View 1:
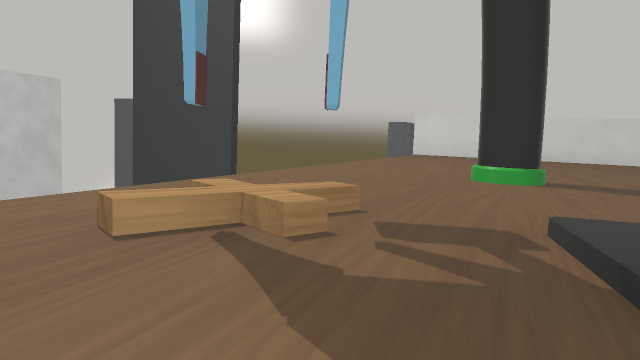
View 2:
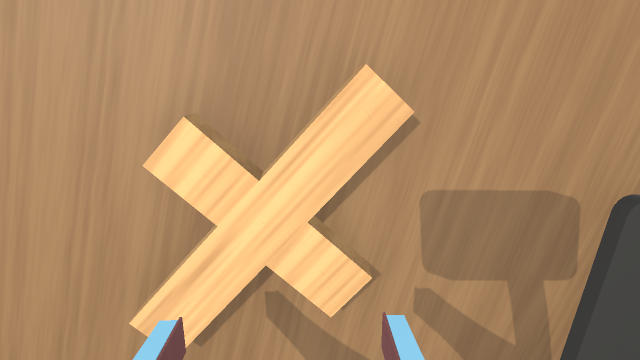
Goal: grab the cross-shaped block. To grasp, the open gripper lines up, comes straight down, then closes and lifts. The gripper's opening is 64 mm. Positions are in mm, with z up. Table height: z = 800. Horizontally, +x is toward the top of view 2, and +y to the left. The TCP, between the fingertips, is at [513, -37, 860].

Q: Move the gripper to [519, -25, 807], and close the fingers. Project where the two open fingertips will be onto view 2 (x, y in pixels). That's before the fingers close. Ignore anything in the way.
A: [193, 247] and [335, 244]

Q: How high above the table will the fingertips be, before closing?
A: 7 mm

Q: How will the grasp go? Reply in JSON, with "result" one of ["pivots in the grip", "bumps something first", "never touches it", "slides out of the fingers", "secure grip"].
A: {"result": "bumps something first"}
